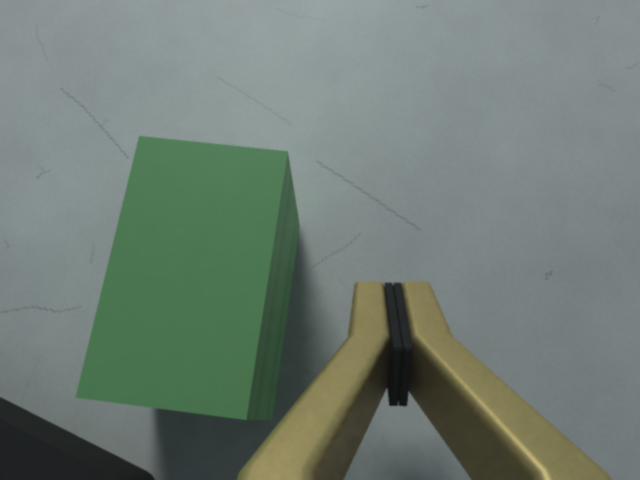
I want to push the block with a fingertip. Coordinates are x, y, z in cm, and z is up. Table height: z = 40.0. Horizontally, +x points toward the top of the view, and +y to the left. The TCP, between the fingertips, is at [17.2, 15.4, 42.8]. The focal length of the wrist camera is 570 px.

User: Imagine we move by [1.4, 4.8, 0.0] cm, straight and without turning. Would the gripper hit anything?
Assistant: Yes.

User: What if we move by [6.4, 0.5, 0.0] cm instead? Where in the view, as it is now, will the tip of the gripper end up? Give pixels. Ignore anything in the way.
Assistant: [362, 72]

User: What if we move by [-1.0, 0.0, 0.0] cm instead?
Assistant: [392, 352]
